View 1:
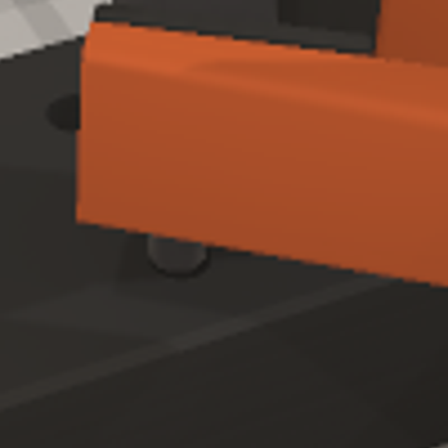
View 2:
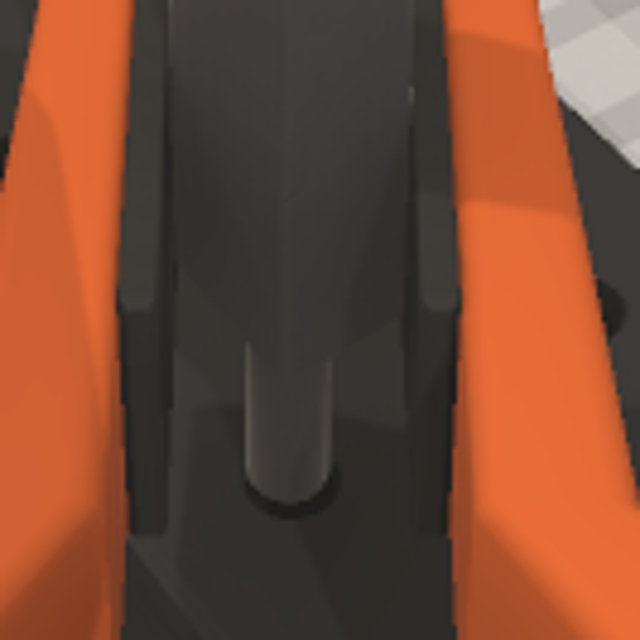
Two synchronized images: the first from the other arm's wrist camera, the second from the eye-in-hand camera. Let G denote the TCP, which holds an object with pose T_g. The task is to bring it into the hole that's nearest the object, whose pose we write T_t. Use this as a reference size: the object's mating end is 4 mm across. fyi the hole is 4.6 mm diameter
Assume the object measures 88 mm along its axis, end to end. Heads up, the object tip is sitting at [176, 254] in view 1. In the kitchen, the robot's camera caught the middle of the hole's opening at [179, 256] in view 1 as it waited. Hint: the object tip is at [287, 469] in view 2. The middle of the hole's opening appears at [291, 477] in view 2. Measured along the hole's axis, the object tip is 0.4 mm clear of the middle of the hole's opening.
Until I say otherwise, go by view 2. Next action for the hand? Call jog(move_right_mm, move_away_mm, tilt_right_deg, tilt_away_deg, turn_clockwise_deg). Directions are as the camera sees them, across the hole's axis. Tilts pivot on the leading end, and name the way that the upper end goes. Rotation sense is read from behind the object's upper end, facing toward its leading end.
jog(0.2, -0.2, 0, 0, 0)
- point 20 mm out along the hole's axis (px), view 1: [193, 46]
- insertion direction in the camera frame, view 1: [-0.01, 0.71, 0.70]
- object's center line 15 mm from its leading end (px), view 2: [288, 258]
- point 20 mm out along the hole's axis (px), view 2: [292, 192]
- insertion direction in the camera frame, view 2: [0.00, 0.81, 0.59]
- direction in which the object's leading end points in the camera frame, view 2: [0.00, 0.81, 0.59]
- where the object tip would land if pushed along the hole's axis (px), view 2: [287, 474]
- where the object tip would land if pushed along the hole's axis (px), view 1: [176, 258]
